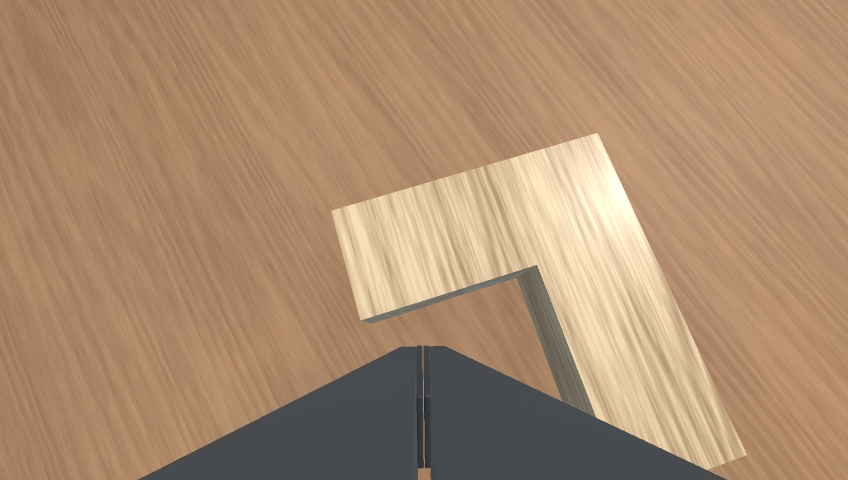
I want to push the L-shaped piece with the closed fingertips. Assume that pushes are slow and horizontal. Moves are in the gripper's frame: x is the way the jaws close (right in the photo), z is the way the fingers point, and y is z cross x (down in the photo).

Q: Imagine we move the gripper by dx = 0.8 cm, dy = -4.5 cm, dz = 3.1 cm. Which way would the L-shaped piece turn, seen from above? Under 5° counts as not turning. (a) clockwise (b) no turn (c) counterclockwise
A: a

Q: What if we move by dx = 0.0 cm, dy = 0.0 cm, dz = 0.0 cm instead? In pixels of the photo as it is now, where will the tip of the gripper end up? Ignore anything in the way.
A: [424, 378]

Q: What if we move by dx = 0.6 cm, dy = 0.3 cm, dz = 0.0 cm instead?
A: [448, 390]
